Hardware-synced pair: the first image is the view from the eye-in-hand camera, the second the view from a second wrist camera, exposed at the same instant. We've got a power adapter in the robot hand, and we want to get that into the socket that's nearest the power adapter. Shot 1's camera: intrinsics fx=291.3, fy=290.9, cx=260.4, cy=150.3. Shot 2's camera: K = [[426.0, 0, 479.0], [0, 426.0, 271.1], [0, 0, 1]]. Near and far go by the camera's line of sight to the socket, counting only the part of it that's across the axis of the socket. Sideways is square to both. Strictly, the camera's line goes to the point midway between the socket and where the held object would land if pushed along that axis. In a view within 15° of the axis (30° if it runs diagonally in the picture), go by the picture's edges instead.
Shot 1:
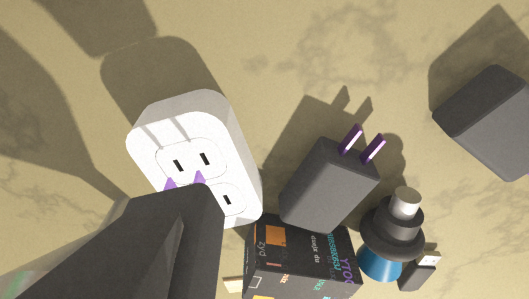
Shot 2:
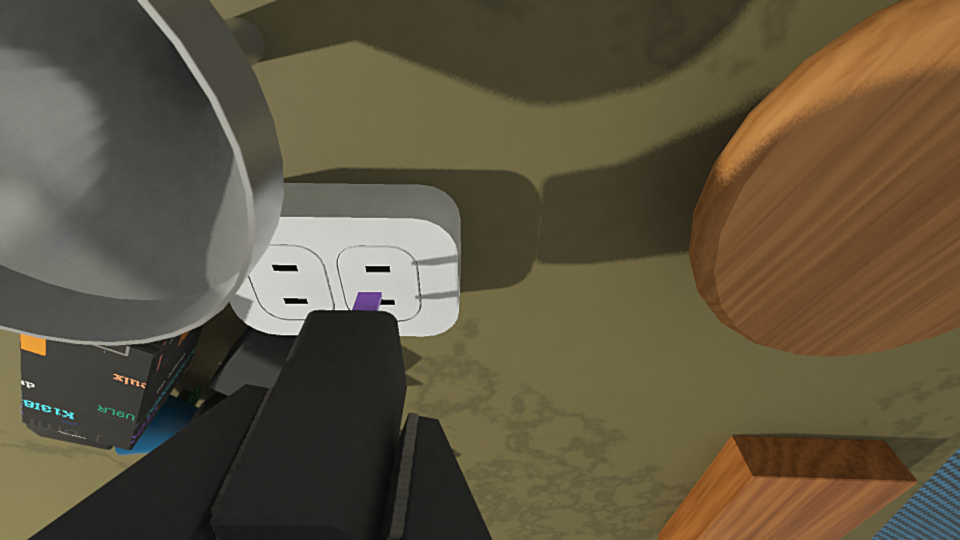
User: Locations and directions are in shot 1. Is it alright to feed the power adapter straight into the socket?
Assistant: Yes. It's lined up and straight, so guide it straight in.
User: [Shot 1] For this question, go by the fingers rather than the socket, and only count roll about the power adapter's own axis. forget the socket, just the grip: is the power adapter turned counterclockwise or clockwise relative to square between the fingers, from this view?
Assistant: counterclockwise
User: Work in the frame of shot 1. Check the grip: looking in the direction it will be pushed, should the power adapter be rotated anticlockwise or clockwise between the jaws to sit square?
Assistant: It should be rotated clockwise between the jaws.
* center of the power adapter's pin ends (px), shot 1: [187, 178]
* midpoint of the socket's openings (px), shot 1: [191, 162]
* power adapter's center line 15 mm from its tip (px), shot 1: [179, 206]
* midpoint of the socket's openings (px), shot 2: [380, 286]
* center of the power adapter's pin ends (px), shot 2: [373, 310]
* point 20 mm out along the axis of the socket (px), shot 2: [366, 334]
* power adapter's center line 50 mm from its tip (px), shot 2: [320, 492]
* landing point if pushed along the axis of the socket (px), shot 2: [380, 286]
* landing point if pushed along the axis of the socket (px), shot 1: [191, 162]
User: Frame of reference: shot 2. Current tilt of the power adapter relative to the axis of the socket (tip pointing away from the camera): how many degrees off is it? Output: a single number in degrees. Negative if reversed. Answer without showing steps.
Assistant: 0
